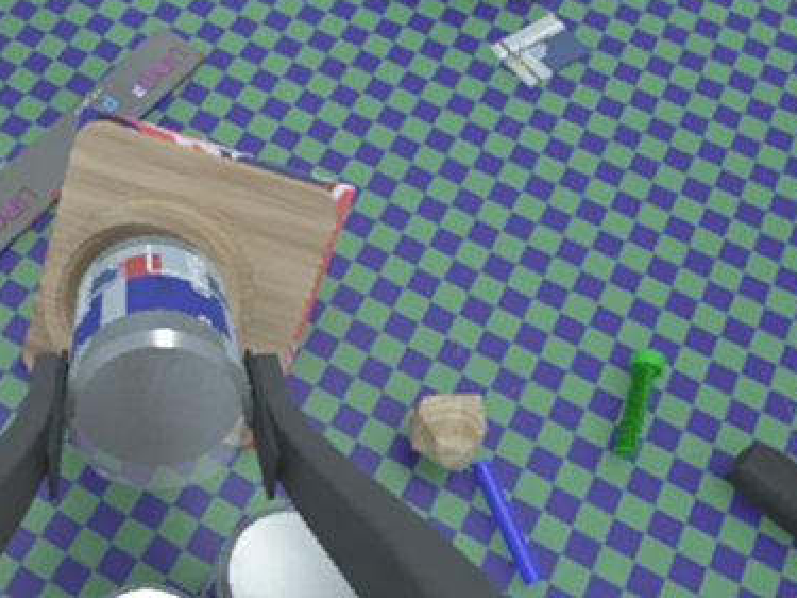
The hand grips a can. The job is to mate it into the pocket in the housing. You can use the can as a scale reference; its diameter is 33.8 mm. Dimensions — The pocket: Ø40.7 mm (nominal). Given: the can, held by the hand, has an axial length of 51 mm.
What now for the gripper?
Tilt the can's rear end 13° to the left and 11° toward the top of the picture, pivoting on its leading end. Move the can 8 mm to the left and 7 mm toward the bottom of the picture. Then guide it straight in.
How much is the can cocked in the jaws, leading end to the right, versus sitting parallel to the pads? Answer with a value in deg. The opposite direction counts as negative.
0
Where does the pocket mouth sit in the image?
(138, 310)
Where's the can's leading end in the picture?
(151, 302)
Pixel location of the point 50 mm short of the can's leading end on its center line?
(158, 419)
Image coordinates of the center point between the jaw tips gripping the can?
(155, 369)
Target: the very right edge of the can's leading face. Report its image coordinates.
(216, 300)
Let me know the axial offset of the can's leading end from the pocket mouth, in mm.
22 mm
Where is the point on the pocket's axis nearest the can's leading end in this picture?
(118, 332)
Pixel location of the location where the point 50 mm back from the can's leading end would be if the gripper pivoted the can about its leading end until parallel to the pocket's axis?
(93, 368)
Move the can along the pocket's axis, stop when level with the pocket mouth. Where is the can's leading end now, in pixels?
(168, 283)
